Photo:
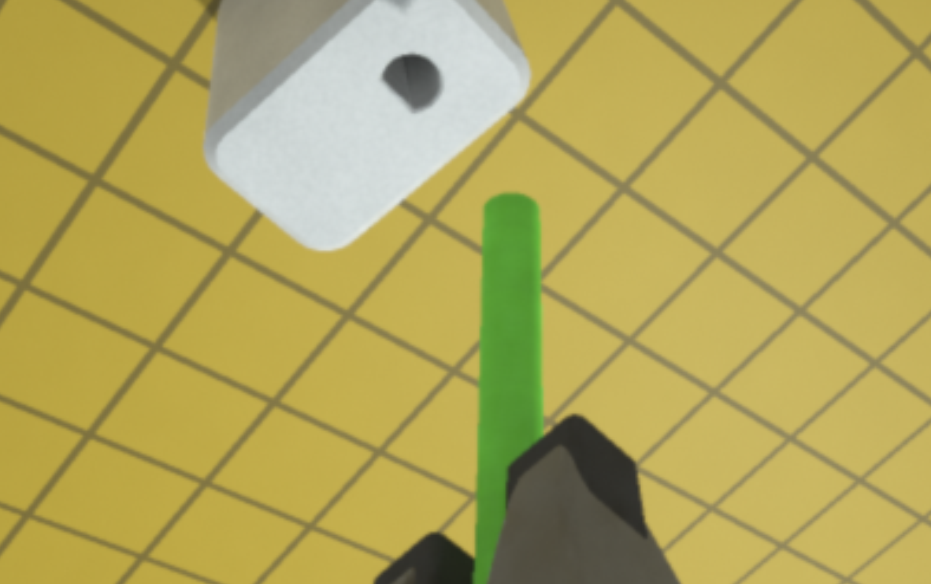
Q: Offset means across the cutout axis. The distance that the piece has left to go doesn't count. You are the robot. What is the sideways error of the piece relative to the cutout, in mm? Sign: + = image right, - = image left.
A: +8.4 mm
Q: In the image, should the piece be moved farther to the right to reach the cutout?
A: No
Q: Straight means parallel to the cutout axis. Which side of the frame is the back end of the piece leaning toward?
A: Left
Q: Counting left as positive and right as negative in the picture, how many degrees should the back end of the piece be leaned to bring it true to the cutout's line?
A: -12°
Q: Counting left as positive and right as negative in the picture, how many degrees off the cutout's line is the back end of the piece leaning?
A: 12°
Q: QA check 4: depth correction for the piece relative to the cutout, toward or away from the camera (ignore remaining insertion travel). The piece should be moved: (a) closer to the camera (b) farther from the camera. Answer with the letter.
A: a
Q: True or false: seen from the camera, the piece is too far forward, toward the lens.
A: False
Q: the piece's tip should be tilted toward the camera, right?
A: no
